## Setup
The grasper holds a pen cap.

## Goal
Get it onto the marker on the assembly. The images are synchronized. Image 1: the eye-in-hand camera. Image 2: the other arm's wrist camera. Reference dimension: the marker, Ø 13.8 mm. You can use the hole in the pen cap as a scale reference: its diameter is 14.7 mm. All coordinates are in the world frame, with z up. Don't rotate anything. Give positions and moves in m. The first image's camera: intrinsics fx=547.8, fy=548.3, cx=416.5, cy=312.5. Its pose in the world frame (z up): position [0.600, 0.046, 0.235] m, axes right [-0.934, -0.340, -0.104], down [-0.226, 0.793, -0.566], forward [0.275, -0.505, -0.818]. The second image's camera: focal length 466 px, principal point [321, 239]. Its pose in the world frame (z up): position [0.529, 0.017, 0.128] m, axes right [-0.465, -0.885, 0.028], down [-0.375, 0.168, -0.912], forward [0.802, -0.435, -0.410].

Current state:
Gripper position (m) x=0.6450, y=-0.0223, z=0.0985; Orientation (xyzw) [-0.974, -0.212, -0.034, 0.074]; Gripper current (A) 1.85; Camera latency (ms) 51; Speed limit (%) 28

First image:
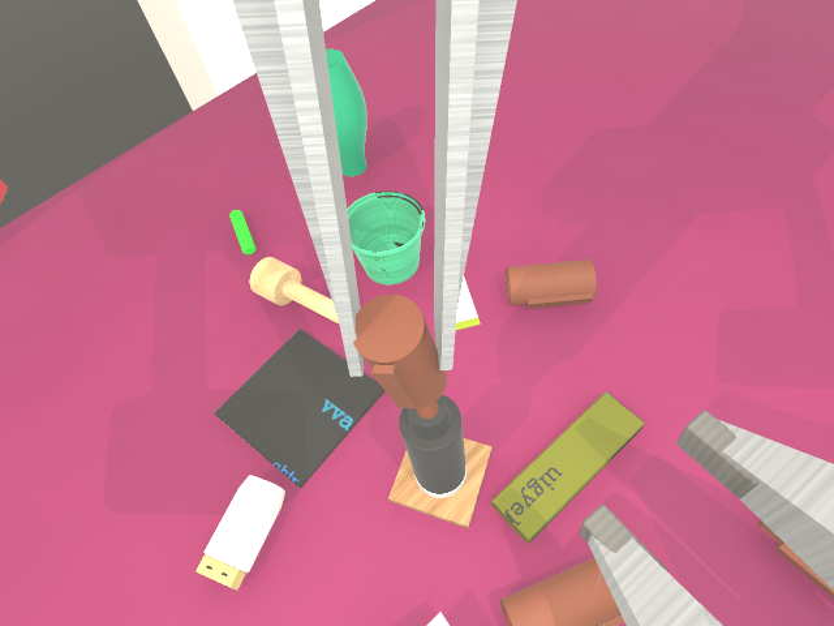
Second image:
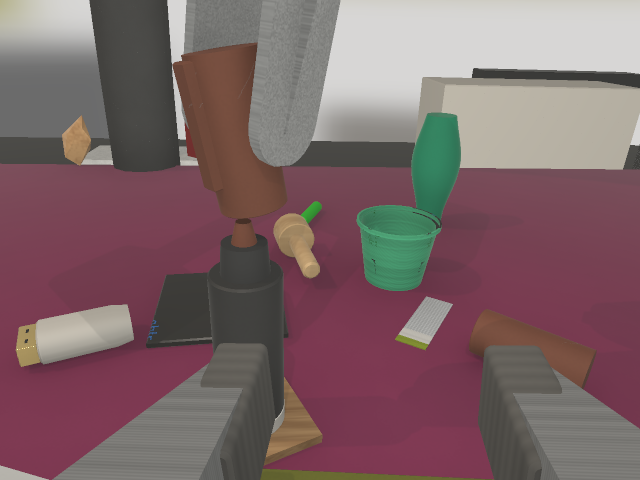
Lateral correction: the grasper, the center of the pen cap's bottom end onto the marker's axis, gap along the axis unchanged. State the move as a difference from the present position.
x=-0.0041, y=0.0046, z=0.0000
